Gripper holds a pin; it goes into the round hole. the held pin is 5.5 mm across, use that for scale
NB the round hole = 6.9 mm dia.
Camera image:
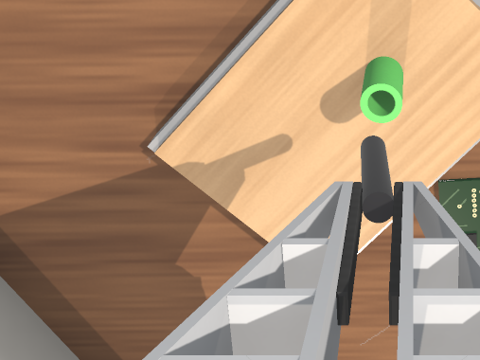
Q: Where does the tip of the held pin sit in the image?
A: (373, 147)
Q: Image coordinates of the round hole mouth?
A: (381, 103)
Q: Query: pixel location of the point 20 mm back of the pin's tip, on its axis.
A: (375, 170)
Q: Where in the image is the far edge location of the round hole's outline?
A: (379, 116)
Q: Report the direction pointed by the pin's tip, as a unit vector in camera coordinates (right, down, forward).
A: [-0.07, -0.22, 0.97]
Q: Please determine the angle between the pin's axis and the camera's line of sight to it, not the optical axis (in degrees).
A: 13
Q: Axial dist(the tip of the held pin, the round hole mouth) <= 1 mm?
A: no
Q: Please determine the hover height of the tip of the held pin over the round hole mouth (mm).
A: 26.1
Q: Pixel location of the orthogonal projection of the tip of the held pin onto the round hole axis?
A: (377, 146)
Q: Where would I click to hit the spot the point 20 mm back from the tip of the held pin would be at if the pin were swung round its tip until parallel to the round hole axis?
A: (368, 188)
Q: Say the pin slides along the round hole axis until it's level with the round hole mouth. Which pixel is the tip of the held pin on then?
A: (377, 105)
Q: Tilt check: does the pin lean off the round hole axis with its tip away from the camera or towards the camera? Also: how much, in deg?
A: 11 degrees away
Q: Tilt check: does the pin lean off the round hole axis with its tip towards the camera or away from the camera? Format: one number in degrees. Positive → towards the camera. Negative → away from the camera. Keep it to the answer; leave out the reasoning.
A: -11
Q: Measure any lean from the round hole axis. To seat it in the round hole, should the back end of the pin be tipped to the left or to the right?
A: left
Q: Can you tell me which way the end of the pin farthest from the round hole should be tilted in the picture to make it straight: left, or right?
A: Left
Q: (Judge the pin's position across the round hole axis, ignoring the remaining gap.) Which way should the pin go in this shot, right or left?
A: It should go right.
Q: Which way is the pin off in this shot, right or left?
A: It's off to the left.
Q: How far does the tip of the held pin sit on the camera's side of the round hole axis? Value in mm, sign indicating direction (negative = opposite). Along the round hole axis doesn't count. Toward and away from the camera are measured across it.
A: -0.5
